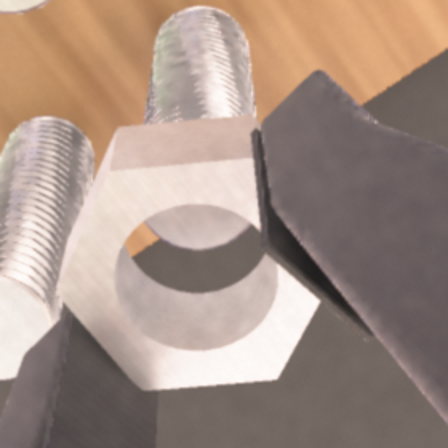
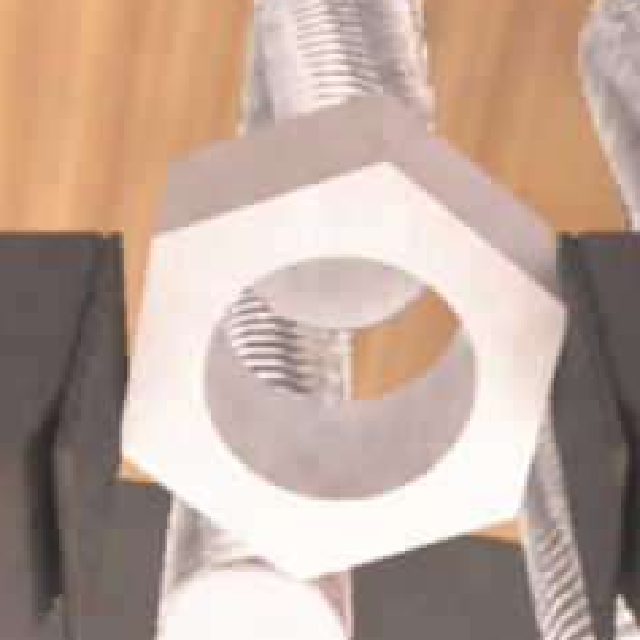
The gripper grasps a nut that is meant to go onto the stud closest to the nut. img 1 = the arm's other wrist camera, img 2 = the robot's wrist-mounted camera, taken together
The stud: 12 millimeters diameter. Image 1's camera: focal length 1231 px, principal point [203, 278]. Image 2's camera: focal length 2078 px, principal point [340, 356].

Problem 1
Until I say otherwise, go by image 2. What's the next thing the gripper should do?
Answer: It's lined up and straight, so slide it straight on.
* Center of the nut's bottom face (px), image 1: [197, 226]
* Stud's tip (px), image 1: [197, 193]
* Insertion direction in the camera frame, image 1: [0.01, -0.44, 0.90]
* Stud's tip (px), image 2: [337, 238]
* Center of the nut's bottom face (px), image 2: [340, 290]
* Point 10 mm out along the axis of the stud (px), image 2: [338, 319]
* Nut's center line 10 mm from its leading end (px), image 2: [340, 380]
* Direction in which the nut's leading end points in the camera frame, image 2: [0.00, -0.44, 0.90]
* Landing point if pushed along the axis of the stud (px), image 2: [339, 236]
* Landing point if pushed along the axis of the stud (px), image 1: [198, 195]
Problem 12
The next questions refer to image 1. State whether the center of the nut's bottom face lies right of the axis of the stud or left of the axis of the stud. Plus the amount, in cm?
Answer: 0.0 cm
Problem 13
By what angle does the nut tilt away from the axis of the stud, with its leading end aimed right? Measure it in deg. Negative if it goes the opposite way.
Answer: 0
